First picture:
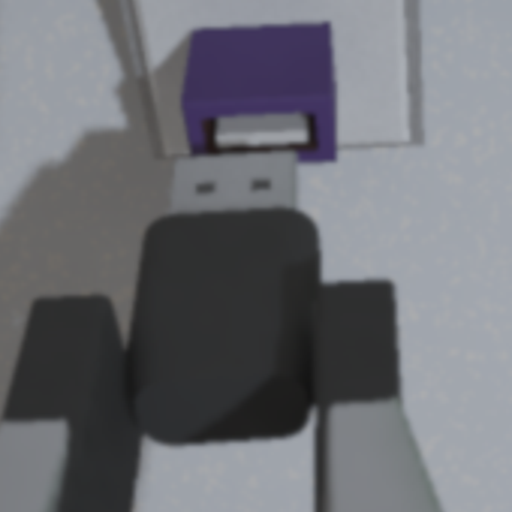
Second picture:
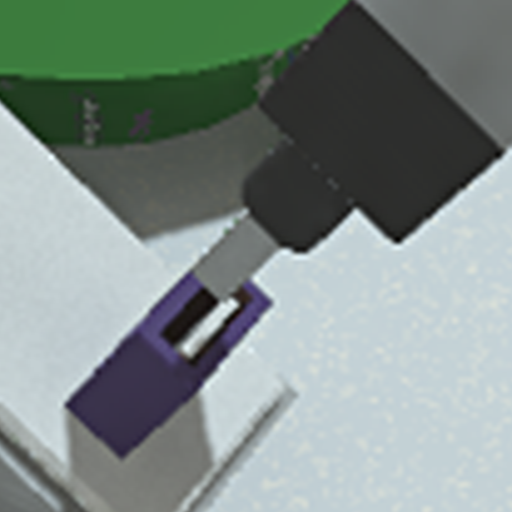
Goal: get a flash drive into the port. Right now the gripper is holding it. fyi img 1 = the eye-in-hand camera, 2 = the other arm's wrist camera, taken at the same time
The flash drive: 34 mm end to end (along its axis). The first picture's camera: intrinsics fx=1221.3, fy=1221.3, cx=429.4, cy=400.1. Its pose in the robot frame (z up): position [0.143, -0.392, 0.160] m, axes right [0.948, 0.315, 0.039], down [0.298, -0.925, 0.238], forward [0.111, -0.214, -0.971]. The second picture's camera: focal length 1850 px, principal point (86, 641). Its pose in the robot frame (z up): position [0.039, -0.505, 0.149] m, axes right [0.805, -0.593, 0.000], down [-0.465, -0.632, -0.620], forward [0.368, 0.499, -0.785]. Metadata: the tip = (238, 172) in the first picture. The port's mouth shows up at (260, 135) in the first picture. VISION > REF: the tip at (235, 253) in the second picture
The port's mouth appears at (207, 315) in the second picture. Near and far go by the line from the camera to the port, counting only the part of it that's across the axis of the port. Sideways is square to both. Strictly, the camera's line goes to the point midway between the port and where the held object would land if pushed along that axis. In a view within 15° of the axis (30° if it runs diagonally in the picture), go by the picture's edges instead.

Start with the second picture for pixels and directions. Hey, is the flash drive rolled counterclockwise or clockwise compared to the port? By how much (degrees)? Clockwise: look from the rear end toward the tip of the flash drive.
0°
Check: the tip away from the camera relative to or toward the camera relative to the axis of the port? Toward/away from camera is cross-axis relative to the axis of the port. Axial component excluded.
toward
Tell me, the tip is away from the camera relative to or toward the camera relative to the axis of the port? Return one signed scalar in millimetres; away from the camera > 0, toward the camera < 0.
-1.6
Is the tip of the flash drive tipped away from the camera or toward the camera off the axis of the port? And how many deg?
toward, 1°
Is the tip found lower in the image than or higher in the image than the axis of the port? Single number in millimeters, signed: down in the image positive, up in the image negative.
-2.4
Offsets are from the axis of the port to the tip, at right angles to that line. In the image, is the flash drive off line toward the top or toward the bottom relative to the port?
Toward the top
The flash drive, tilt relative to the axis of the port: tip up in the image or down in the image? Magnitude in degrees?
0°
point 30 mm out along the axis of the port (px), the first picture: (247, 315)
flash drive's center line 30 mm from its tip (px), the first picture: (225, 377)
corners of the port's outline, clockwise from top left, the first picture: (199, 118), (315, 112), (319, 151), (206, 157)
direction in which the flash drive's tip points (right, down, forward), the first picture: [-0.08, -0.70, 0.71]
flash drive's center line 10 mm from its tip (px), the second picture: (292, 197)
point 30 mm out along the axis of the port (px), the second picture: (377, 153)
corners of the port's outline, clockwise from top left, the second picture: (220, 264), (254, 297), (193, 368), (158, 334)
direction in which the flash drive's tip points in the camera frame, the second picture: [-0.44, 0.33, 0.84]
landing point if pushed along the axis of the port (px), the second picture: (181, 306)
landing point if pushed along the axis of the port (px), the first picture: (243, 115)
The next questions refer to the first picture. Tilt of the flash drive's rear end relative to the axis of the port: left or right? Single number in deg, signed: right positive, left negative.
1
